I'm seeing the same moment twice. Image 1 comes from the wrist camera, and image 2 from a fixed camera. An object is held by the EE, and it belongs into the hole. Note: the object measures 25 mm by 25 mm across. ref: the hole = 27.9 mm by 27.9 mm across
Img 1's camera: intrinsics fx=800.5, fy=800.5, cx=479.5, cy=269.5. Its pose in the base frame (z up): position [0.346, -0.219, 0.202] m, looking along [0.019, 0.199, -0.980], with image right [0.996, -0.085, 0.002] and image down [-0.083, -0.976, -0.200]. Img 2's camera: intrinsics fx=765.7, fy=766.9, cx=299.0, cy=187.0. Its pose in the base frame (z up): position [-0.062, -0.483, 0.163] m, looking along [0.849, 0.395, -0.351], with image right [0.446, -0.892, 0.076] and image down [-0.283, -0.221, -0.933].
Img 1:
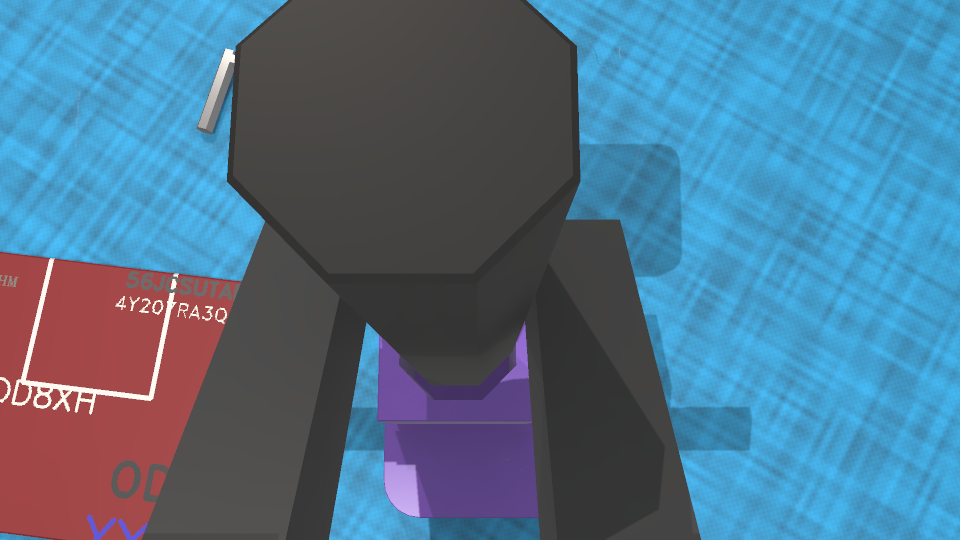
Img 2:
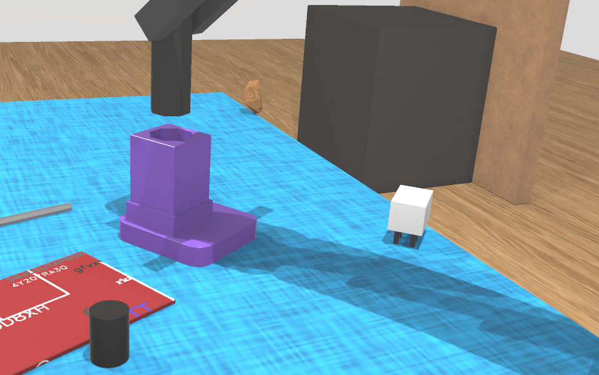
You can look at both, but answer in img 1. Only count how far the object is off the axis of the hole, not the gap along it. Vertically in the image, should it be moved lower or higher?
Lower
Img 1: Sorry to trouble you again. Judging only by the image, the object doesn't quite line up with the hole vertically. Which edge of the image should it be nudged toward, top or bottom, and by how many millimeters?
Bottom, 1.0 mm
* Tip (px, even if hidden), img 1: [455, 328]
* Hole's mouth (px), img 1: [457, 341]
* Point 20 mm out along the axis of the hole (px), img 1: [455, 330]
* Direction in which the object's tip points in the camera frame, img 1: [0.00, 0.20, 0.98]
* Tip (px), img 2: [170, 111]
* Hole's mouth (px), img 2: [171, 134]
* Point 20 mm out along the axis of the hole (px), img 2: [171, 105]
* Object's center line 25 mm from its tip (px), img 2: [170, 74]
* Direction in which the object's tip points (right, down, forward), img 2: [-0.07, 0.93, 0.35]
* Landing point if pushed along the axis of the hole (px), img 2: [169, 134]
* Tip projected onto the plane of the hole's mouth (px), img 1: [457, 337]
